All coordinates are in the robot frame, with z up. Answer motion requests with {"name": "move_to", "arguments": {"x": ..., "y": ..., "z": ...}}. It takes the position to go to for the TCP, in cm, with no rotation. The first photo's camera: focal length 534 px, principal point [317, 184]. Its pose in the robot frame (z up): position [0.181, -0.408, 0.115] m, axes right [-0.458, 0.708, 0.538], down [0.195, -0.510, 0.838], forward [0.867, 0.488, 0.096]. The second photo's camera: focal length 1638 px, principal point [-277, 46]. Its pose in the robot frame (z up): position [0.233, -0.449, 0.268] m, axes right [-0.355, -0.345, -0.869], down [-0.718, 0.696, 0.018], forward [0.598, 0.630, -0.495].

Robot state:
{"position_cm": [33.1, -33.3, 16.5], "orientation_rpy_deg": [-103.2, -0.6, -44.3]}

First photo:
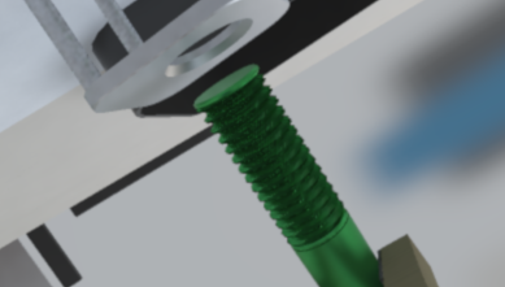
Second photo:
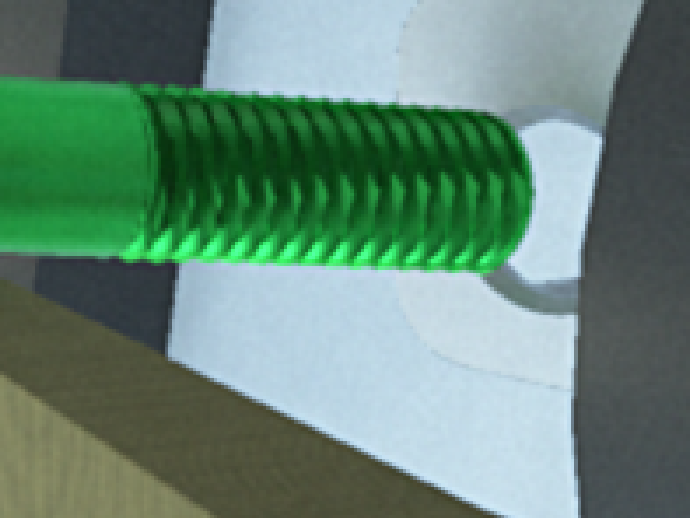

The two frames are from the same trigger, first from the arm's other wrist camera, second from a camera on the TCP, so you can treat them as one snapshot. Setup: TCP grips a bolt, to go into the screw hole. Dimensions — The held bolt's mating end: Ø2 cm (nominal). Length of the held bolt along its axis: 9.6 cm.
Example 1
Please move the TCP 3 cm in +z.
{"name": "move_to", "arguments": {"x": 33.1, "y": -33.3, "z": 19.5}}
